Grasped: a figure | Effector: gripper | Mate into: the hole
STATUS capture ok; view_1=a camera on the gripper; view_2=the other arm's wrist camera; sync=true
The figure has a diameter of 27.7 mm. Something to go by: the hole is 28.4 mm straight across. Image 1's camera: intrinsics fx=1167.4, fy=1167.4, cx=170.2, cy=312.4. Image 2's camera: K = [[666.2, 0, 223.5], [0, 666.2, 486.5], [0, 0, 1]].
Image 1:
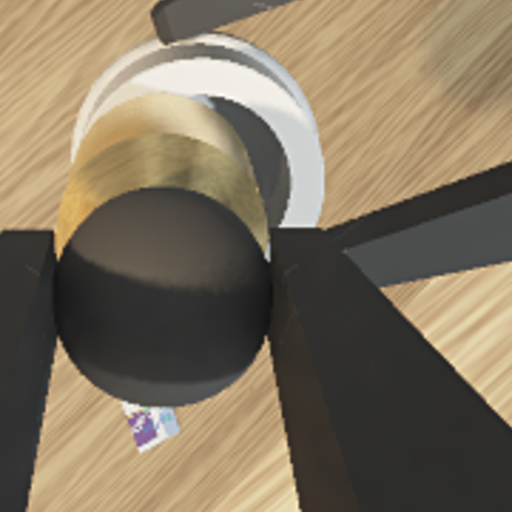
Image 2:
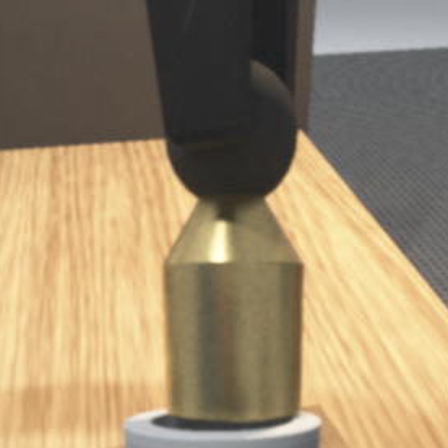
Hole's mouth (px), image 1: [199, 186]
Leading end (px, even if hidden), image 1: [161, 183]
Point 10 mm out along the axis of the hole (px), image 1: [201, 203]
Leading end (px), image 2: [233, 411]
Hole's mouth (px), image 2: [222, 419]
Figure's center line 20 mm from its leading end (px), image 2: [232, 310]
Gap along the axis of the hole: 0.7 mm
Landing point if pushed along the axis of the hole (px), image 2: [233, 414]
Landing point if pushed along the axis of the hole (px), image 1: [161, 182]
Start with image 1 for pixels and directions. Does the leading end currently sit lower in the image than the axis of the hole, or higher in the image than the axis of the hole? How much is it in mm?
Higher, 0.6 mm
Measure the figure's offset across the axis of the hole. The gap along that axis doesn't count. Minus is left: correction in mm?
5.8 mm
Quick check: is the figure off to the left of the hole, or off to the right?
It's off to the left.
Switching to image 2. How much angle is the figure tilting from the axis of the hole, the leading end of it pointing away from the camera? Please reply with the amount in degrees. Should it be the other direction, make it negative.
0.0
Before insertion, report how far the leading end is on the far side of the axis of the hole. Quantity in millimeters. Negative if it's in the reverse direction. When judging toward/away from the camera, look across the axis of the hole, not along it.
5.3
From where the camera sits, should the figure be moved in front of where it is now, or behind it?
in front
